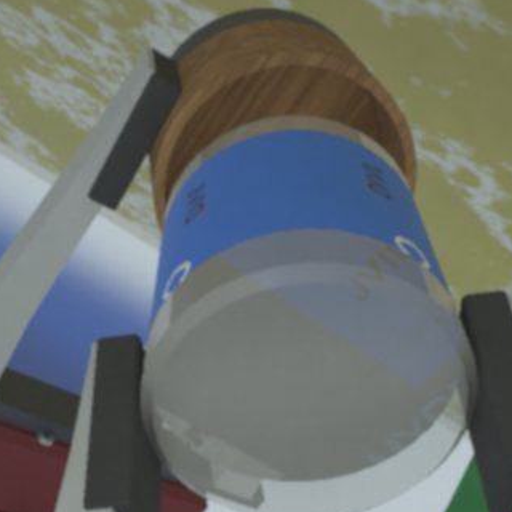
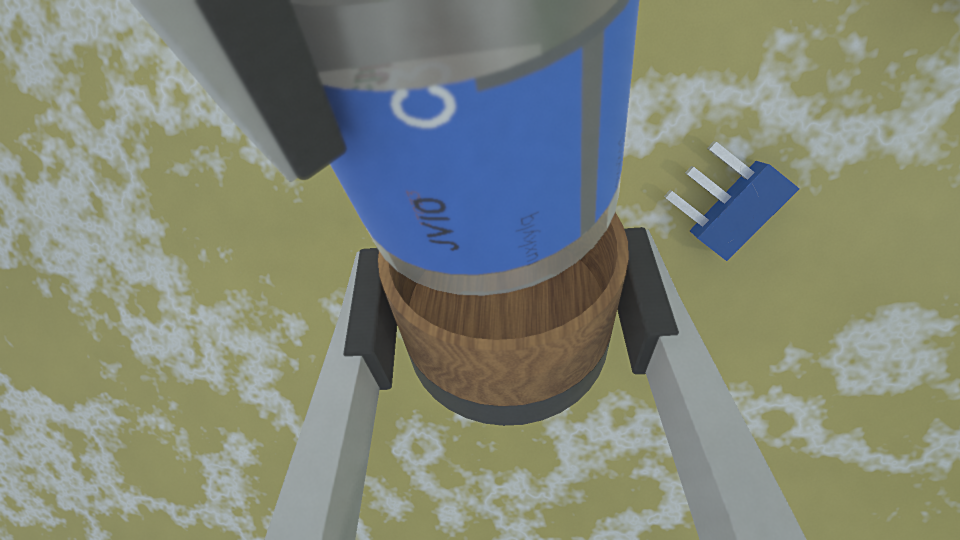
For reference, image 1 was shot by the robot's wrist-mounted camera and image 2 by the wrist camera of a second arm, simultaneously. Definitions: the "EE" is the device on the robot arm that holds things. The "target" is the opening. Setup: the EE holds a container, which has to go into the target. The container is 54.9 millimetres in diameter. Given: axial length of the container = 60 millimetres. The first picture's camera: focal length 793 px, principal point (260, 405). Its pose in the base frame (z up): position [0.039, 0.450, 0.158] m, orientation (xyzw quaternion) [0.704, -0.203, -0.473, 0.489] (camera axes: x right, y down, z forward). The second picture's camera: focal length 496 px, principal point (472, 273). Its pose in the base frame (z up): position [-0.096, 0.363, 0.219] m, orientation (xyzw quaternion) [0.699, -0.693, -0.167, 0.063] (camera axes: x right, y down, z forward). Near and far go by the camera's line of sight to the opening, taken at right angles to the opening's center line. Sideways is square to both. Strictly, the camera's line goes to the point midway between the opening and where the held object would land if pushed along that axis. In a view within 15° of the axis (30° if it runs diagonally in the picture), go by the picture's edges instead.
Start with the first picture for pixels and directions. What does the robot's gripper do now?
Swing the container's back end 7 deg right, pivoting on its leading end. Move the container 3 mm right. Then push it straight in.
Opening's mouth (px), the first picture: (287, 192)
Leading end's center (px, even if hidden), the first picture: (289, 236)
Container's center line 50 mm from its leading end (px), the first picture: (305, 380)
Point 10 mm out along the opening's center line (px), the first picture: (295, 210)
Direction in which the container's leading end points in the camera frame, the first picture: [-0.03, -0.65, 0.76]
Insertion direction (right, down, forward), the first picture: [-0.15, -0.62, 0.77]
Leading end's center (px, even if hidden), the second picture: (490, 193)
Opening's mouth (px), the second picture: (500, 242)
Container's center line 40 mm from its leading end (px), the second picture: (453, 19)
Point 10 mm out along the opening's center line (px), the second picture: (498, 214)
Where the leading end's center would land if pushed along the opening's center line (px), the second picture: (494, 251)
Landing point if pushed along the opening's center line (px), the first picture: (275, 200)
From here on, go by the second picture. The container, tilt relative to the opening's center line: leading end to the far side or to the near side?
Far side
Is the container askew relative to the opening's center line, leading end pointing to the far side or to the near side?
Far side
